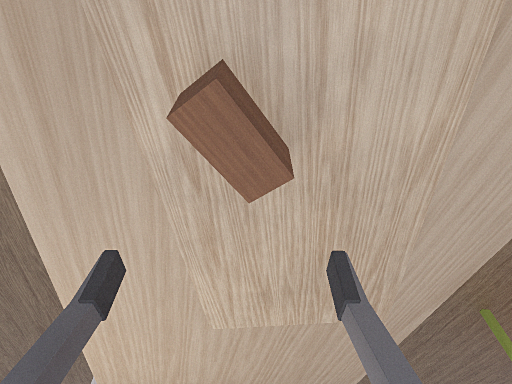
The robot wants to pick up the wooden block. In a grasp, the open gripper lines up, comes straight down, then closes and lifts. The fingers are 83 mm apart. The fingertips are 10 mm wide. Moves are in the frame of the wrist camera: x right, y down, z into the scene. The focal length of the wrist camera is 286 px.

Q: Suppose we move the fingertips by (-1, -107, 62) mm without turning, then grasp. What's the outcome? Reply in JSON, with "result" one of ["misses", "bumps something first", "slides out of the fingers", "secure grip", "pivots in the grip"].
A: {"result": "slides out of the fingers"}

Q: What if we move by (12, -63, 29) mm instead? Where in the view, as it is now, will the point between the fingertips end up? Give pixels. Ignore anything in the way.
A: (256, 121)

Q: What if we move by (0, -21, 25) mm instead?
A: (231, 206)

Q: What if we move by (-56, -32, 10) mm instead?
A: (100, 181)

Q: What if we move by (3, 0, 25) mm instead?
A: (237, 248)

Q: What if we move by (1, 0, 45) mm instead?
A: (235, 241)

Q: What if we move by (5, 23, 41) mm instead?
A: (243, 284)

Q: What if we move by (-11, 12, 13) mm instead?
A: (205, 281)
